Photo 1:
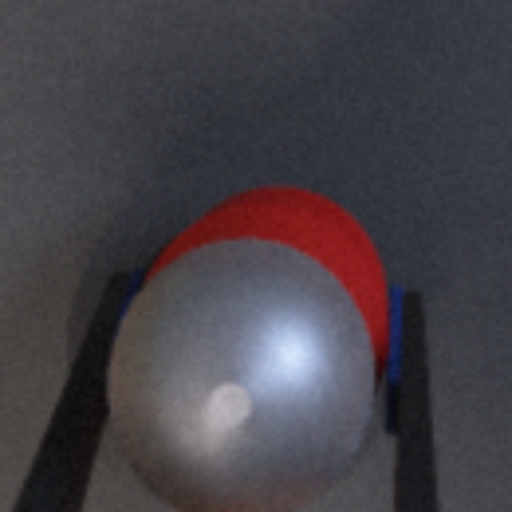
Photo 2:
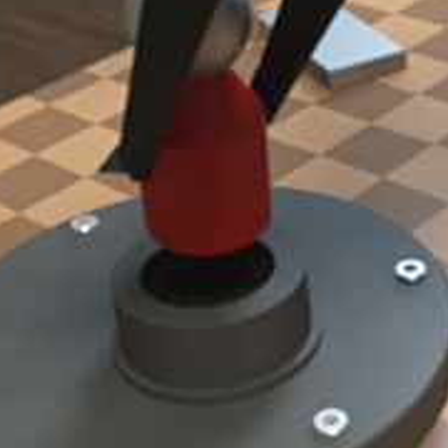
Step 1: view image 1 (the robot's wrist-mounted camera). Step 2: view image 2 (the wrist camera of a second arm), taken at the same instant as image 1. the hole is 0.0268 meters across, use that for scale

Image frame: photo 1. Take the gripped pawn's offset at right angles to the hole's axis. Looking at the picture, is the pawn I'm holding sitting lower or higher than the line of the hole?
higher
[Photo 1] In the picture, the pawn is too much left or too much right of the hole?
Too much right
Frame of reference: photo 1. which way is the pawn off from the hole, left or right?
right
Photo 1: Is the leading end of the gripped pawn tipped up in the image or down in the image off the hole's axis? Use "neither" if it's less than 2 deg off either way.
Up
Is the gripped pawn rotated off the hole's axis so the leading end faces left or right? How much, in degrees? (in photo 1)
0 deg
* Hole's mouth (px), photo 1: (235, 338)
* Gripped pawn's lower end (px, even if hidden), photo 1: (275, 301)
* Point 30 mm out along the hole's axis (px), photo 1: (210, 363)
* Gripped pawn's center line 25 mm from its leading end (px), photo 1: (259, 339)
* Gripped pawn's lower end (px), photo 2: (208, 218)
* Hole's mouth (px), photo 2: (207, 268)
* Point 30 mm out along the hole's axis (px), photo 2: (187, 133)
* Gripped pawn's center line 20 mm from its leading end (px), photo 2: (200, 132)
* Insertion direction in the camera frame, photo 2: [0.05, 0.83, 0.55]
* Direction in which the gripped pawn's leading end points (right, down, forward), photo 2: [0.00, 0.80, 0.60]
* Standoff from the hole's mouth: 7.4 mm
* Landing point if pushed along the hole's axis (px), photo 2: (213, 249)
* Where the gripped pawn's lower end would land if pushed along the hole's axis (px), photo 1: (279, 298)
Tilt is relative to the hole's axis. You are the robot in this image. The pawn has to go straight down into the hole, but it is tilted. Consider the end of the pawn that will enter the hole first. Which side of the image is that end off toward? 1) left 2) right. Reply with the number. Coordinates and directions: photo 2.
1
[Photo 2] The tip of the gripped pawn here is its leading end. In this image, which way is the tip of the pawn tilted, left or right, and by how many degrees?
Left, 2 degrees
